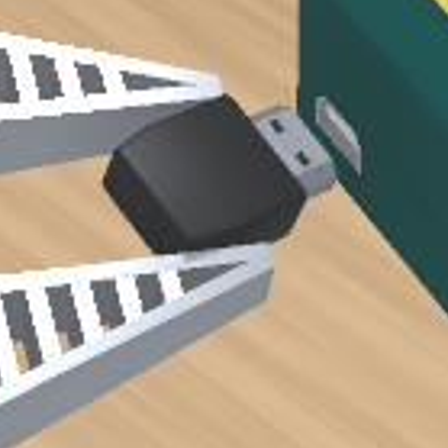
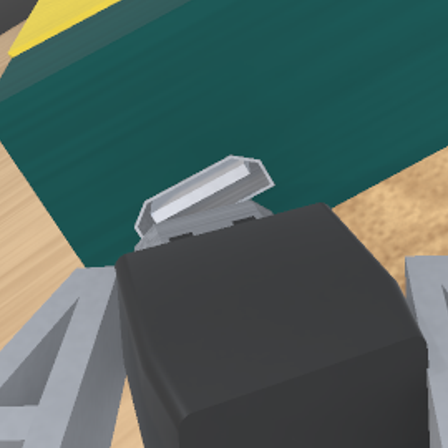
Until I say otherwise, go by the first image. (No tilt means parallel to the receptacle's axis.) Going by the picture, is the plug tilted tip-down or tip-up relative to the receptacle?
tip-up

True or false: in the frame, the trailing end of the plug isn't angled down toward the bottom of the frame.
False

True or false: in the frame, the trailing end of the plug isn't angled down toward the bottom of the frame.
False

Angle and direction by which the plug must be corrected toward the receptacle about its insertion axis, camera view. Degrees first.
25° counterclockwise

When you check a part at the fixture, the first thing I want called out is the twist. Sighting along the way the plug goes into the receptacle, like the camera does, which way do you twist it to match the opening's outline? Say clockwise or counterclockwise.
counterclockwise

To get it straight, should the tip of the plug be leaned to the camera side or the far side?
Lean it 14° to the camera side.

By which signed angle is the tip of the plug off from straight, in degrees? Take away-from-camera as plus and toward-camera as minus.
+14°

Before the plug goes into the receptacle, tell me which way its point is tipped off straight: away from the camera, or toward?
Away

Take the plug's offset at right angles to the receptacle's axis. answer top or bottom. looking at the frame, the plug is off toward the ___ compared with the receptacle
bottom

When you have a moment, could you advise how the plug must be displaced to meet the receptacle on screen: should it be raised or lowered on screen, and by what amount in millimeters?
Raised, 1 mm

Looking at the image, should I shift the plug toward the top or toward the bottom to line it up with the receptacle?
Shift it toward the top of the image.
